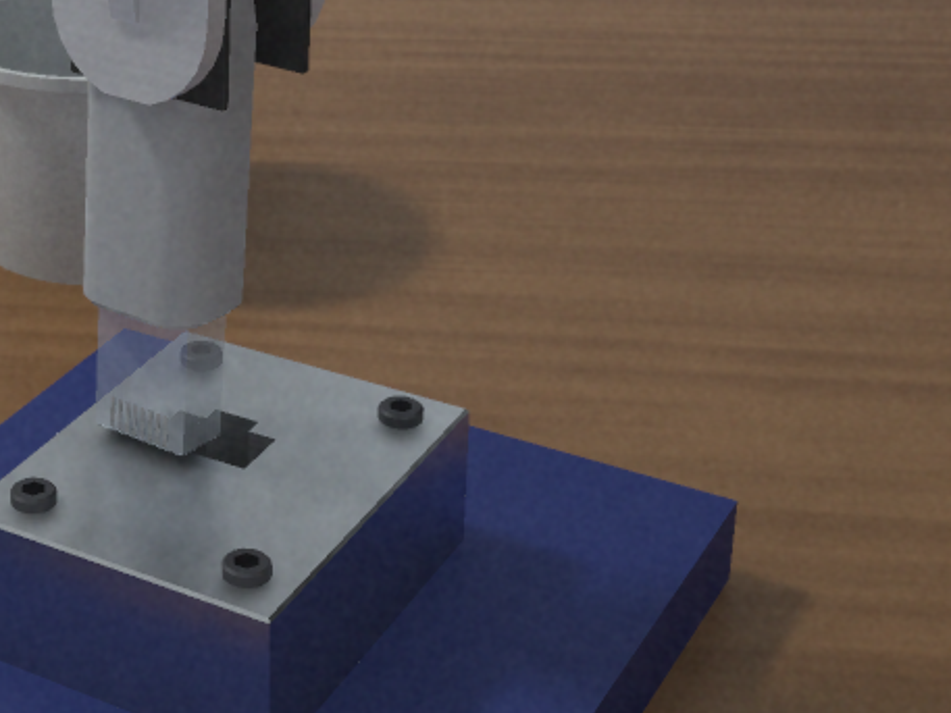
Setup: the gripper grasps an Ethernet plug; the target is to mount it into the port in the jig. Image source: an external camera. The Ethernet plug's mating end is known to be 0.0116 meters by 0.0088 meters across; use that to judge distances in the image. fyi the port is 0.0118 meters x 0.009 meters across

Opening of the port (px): (211, 439)
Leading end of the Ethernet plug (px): (157, 430)
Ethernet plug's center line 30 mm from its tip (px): (167, 164)
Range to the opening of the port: 23.1 cm
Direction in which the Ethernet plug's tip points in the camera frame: [-0.01, 0.95, 0.32]
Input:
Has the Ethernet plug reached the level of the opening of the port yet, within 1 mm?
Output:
Yes
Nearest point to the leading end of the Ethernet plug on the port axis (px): (211, 433)
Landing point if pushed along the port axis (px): (157, 436)
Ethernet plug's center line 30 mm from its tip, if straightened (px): (152, 173)
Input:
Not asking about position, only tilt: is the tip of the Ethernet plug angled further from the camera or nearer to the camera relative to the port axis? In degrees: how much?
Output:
Nearer, 5°
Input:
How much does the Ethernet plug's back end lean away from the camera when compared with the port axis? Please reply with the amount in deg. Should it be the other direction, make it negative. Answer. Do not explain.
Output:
5
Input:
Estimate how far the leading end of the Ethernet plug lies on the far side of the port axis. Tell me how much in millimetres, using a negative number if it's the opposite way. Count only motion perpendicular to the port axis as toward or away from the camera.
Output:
0.6
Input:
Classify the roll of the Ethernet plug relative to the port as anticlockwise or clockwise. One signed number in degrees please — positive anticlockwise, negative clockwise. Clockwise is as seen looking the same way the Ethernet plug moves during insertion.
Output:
-6
